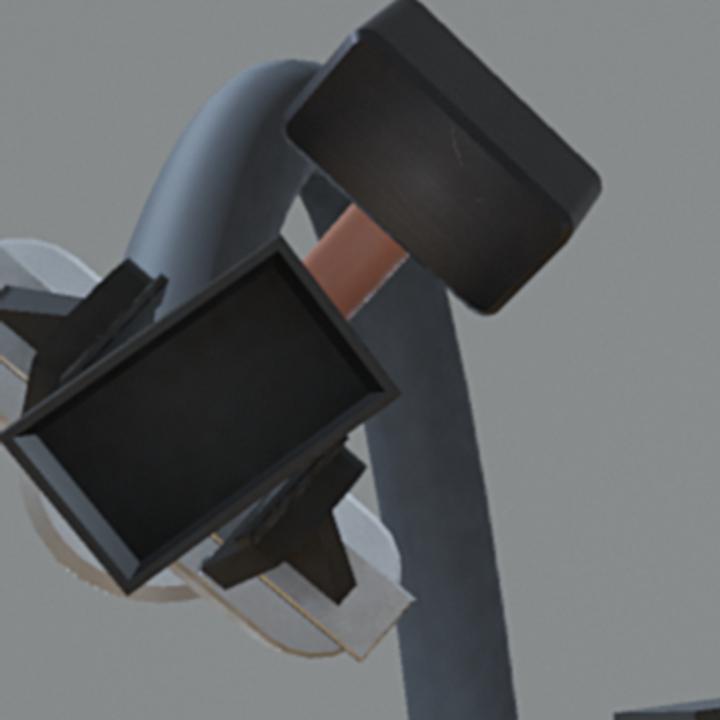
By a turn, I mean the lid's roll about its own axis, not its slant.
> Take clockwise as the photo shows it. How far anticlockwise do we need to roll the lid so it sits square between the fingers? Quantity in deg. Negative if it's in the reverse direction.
+11
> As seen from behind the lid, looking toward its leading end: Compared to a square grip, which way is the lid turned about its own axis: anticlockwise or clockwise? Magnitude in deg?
11° anticlockwise
